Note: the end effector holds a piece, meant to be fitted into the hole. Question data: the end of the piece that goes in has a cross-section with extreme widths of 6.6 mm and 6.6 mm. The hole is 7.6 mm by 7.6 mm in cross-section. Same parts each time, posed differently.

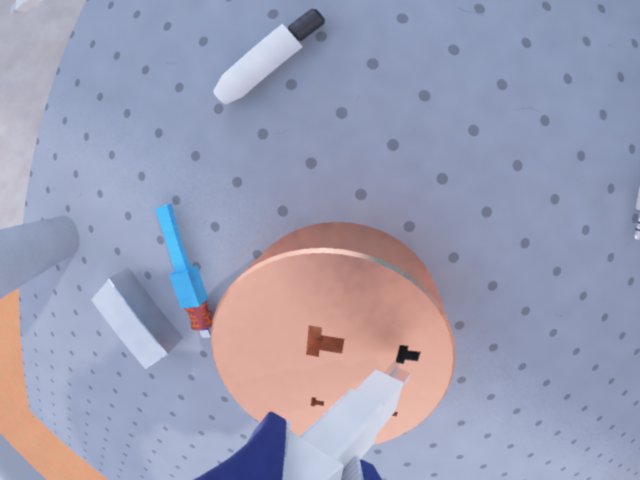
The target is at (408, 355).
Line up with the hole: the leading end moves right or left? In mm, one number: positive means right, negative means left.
2.9

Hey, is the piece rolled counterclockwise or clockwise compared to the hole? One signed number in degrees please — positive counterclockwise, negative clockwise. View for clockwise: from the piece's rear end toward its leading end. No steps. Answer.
1.2

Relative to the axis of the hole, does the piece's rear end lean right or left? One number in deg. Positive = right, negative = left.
-28.4

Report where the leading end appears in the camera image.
(401, 372)

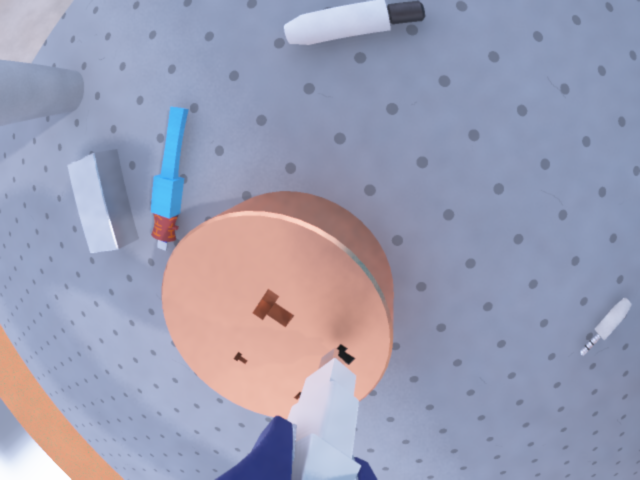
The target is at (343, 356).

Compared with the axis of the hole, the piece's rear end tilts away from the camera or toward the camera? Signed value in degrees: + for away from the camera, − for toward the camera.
-2.6

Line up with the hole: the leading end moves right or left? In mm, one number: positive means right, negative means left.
2.6

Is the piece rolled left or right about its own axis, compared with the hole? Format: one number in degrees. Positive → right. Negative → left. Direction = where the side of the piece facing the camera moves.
10.0

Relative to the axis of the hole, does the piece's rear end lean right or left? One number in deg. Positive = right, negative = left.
1.5

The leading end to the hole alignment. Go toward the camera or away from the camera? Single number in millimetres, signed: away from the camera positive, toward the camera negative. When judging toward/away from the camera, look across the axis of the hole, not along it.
3.6

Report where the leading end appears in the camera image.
(335, 358)

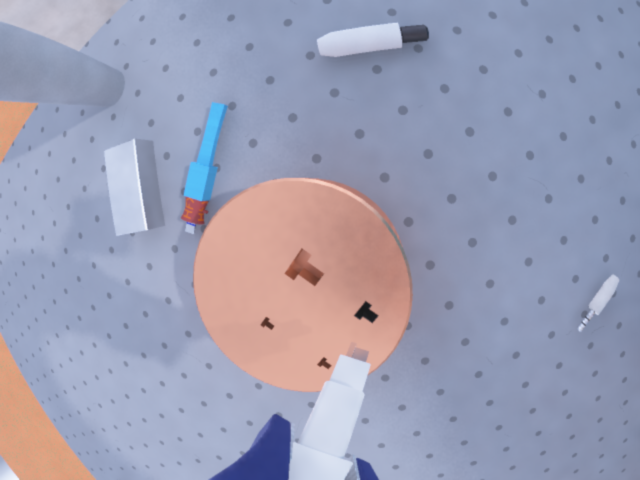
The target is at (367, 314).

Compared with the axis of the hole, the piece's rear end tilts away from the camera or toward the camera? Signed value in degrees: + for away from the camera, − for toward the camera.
14.0

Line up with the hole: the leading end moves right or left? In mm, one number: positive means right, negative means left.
1.5

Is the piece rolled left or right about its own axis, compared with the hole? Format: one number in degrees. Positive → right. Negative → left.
-22.0

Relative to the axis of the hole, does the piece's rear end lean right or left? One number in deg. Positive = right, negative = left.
-7.9

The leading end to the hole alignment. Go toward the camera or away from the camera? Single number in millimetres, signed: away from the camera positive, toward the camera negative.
-3.6

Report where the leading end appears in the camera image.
(358, 351)

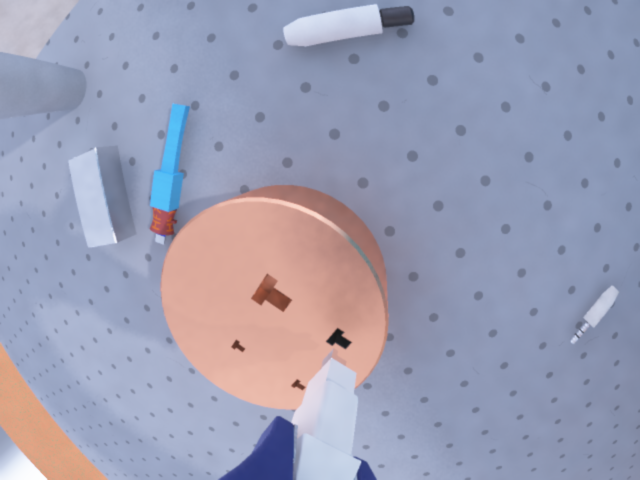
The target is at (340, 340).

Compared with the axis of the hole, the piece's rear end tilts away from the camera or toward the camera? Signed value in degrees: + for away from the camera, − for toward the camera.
0.0

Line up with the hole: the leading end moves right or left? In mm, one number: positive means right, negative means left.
0.0

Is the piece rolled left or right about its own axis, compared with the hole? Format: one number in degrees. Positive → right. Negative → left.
0.0

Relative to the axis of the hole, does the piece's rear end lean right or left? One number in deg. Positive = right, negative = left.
0.0

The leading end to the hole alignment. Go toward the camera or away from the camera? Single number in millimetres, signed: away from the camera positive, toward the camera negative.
0.0

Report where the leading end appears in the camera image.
(336, 358)

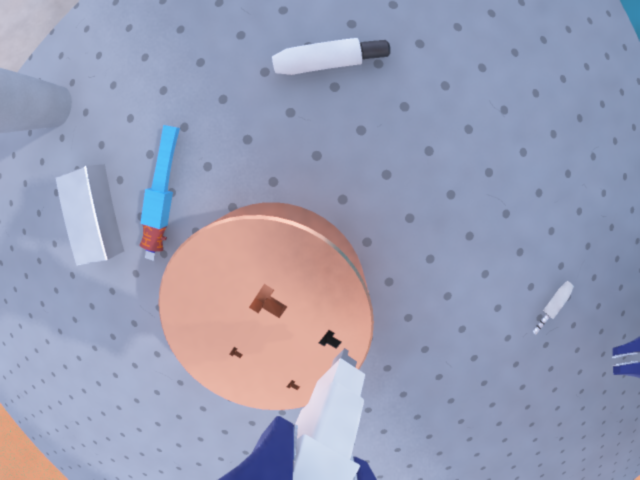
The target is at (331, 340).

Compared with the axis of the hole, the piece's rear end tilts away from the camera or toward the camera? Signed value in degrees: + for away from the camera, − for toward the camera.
2.6

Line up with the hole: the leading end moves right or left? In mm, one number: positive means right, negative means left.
-5.6

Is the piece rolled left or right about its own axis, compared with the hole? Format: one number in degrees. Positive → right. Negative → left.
0.0

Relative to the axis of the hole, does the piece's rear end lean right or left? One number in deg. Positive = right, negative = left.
-12.7

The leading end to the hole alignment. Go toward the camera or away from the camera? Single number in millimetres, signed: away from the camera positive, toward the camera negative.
7.6

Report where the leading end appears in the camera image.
(346, 358)

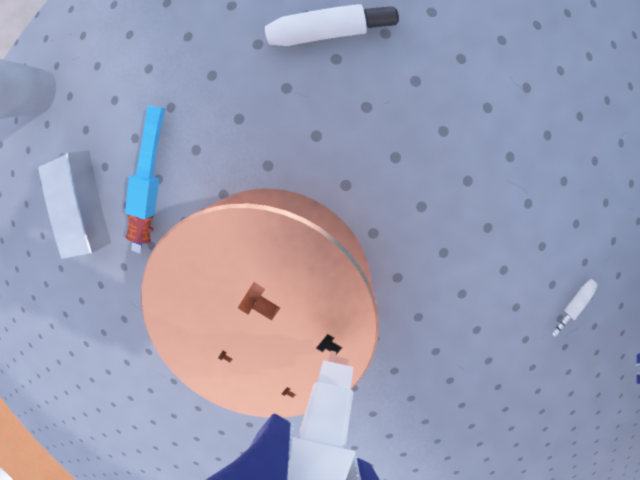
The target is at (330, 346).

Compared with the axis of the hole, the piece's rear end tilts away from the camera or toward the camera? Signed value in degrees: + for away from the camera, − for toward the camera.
-0.2

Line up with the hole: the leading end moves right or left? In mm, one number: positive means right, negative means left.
-3.0

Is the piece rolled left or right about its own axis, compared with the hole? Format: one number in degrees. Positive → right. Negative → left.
-23.4

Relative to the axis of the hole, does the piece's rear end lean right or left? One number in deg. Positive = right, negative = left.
-5.9

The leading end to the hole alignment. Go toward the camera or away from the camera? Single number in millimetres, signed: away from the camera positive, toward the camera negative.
0.7

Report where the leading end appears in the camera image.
(338, 360)

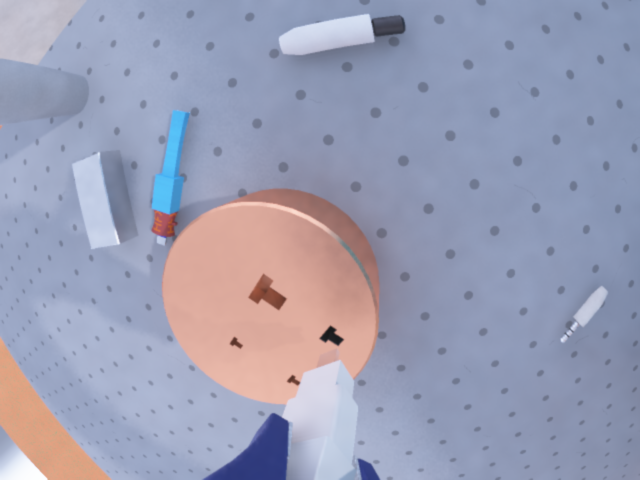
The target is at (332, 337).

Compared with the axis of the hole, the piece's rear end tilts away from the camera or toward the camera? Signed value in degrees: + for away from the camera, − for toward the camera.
-0.7

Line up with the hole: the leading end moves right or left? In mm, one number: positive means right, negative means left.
-1.9

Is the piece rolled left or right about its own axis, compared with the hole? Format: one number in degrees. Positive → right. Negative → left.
27.0

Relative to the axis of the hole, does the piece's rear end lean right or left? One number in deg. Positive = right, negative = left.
0.3

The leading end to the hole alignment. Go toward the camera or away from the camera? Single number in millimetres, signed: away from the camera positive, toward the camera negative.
2.8

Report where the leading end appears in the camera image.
(333, 358)

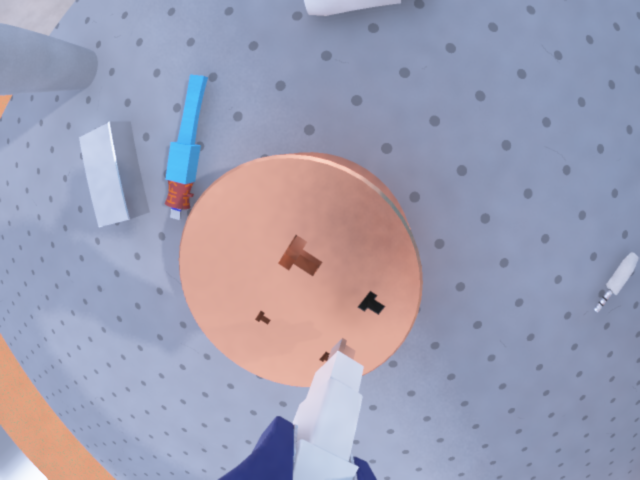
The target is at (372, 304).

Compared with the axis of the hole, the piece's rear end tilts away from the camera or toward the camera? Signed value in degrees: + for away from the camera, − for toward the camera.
7.5

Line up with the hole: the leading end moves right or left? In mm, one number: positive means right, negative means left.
7.7

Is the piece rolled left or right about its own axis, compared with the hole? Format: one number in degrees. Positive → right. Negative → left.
1.4

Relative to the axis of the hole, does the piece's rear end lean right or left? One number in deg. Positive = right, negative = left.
-3.8

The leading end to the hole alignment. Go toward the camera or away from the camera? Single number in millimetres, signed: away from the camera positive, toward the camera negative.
-10.2

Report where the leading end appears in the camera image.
(345, 347)
